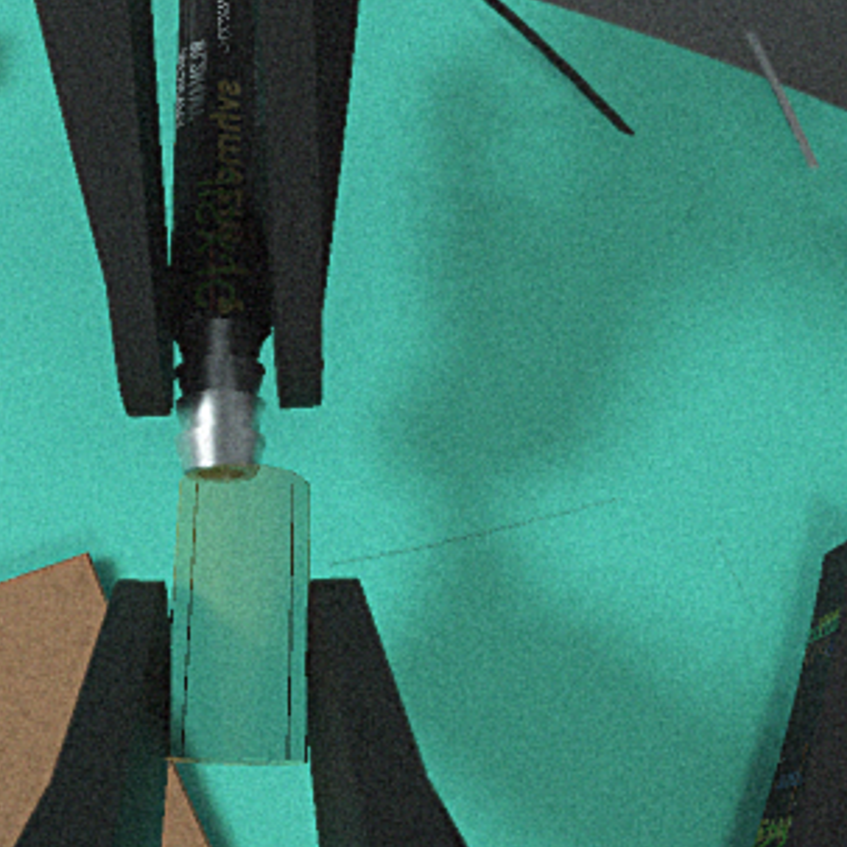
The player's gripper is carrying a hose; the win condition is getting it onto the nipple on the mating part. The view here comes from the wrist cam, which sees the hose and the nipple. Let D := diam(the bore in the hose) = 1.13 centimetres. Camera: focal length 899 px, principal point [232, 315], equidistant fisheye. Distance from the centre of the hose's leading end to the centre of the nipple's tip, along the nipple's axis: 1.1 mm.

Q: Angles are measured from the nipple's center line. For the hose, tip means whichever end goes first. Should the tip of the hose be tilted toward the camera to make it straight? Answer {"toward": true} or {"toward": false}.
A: {"toward": true}
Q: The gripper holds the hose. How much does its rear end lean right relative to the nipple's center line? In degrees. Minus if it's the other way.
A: -3
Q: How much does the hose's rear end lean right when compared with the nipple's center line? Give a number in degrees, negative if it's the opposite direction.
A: -3
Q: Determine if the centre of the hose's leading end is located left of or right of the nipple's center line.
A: Right
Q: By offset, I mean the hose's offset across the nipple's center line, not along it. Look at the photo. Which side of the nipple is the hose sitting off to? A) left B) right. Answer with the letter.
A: B
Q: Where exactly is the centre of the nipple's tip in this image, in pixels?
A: [220, 474]
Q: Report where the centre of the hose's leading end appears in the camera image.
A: [245, 486]
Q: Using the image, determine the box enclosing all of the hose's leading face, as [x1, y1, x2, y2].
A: [179, 461, 310, 507]
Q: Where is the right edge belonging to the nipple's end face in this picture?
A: [257, 474]
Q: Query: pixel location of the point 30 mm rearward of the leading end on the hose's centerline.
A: [235, 747]
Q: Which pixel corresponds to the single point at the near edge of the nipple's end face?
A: [219, 465]
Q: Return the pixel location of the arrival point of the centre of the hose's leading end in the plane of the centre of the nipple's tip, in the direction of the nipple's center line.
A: [245, 476]
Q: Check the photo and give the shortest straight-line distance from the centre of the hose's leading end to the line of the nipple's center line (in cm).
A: 0.31 cm
